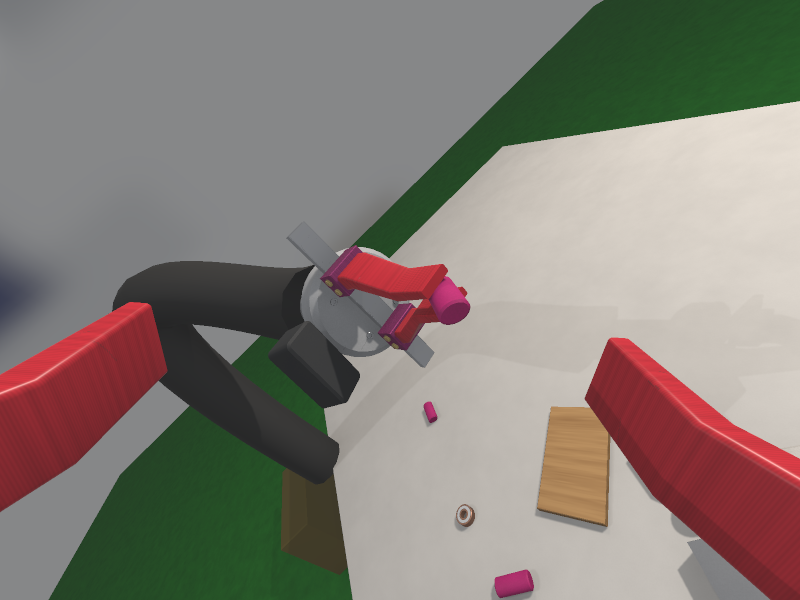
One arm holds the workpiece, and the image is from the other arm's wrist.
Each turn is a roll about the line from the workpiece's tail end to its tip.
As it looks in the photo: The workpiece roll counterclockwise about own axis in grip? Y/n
No
